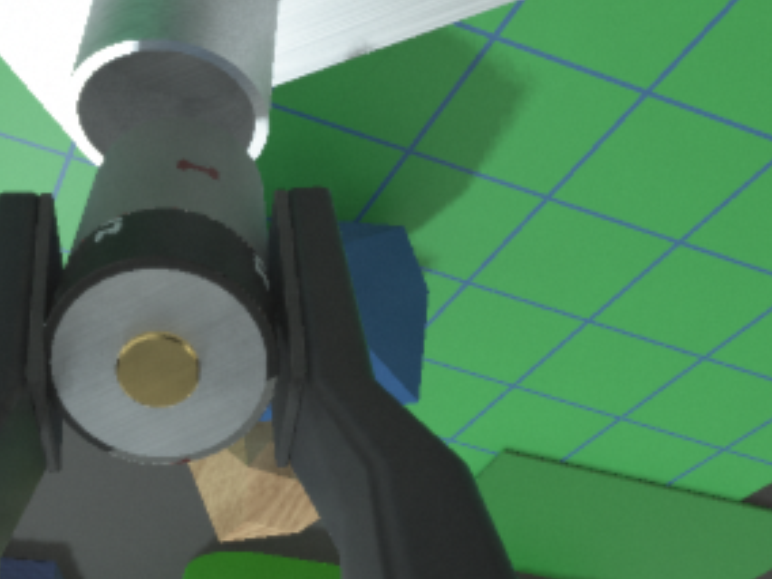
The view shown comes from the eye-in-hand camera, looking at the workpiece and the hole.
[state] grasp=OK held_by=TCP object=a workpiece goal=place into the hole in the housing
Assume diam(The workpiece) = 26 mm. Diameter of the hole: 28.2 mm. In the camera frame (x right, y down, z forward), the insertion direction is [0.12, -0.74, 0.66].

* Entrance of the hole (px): (165, 120)
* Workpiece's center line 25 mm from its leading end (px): (170, 267)

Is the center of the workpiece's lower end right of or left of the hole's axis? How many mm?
Right, 3.9 mm

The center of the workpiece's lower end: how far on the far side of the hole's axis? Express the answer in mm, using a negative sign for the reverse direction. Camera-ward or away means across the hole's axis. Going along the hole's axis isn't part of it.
4.6

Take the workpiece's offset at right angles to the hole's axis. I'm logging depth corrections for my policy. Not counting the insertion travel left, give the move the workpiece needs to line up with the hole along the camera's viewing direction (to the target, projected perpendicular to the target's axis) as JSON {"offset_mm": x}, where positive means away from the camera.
{"offset_mm": -4.6}
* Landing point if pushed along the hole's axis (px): (186, 145)
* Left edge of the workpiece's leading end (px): (94, 183)
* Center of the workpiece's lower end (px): (178, 197)

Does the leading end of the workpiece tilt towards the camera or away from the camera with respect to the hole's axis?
Away
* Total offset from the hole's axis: 6.0 mm
